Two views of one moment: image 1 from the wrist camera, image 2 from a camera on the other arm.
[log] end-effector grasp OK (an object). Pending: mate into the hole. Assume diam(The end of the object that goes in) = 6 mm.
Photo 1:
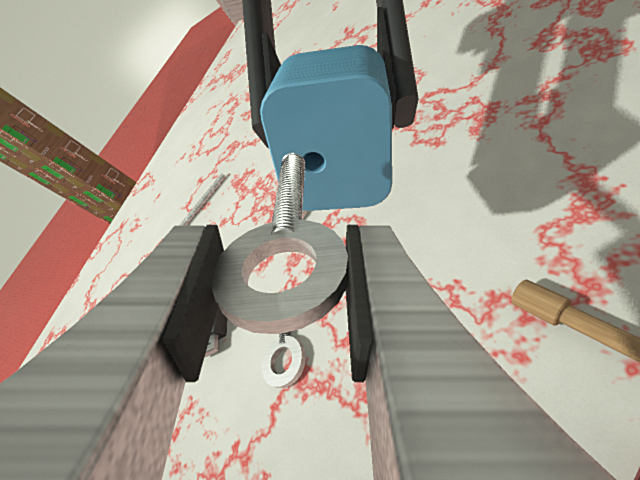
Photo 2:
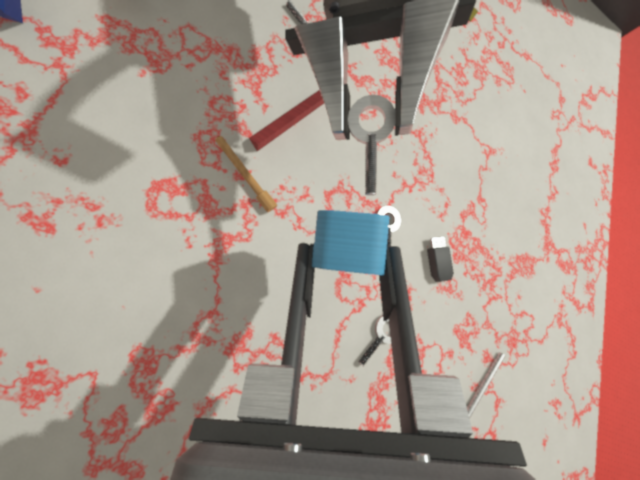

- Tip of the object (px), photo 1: (293, 163)
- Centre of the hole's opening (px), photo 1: (313, 162)
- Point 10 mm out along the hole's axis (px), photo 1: (309, 182)
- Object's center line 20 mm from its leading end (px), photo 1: (288, 211)
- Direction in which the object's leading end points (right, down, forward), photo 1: [0.00, -0.67, 0.74]
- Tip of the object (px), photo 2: (370, 194)
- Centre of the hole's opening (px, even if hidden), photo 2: (361, 217)
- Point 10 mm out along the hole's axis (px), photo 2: (363, 198)
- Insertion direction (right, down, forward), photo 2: [-0.09, 1.00, 0.01]
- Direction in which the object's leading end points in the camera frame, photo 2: [-0.01, 1.00, 0.02]
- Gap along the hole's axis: 10.9 mm
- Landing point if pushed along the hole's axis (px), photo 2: (368, 216)
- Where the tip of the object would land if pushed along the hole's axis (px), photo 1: (299, 142)
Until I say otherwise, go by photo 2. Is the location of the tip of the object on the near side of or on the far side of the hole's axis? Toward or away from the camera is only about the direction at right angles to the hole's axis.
Near side
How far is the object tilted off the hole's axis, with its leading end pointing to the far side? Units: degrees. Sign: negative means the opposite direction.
+1
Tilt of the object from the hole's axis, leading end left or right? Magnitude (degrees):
5° right
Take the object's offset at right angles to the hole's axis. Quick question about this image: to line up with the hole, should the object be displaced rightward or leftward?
It should be displaced leftward.
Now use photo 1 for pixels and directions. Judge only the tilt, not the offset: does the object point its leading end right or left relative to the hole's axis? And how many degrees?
4° left
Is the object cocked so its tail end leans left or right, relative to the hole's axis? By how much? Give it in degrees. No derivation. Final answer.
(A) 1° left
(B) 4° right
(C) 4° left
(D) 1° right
B
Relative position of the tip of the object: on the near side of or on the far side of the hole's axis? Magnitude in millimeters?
5.0 mm to the near side
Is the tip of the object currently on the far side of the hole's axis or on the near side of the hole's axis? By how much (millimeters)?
5.0 mm to the near side
